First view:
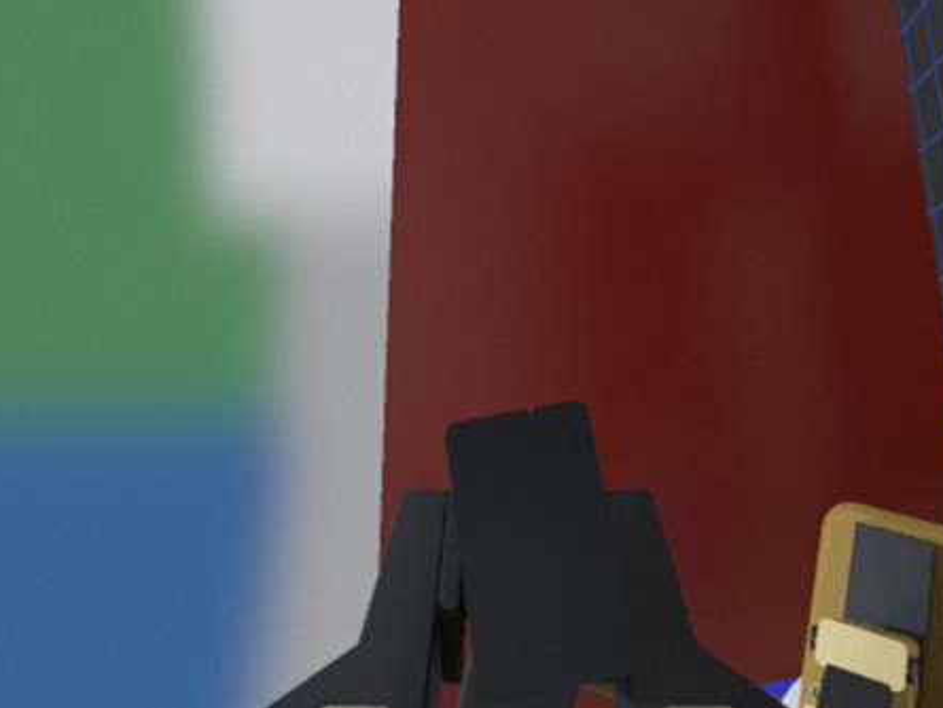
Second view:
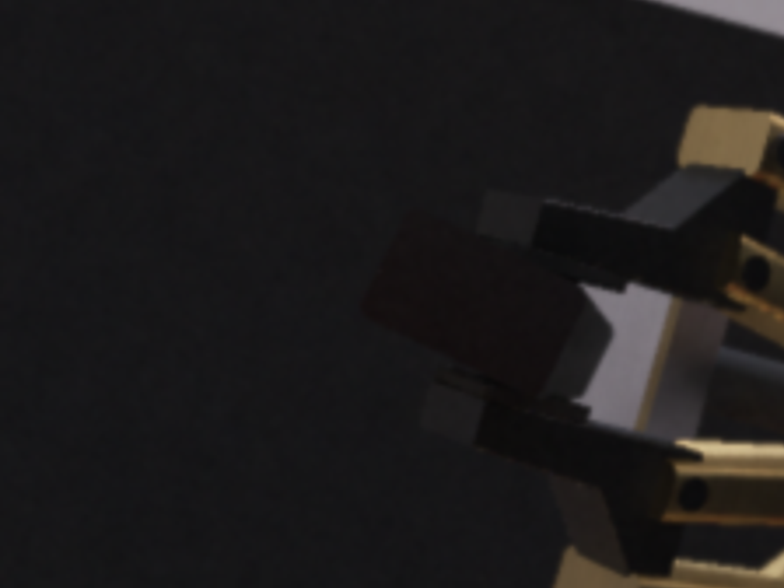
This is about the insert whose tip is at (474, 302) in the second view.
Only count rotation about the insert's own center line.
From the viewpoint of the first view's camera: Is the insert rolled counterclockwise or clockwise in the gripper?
Counterclockwise
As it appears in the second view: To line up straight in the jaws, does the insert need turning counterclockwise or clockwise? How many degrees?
Counterclockwise, 10 degrees
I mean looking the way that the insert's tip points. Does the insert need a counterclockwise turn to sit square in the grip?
No
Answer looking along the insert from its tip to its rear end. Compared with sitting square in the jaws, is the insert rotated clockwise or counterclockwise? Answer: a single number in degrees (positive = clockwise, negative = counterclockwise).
10
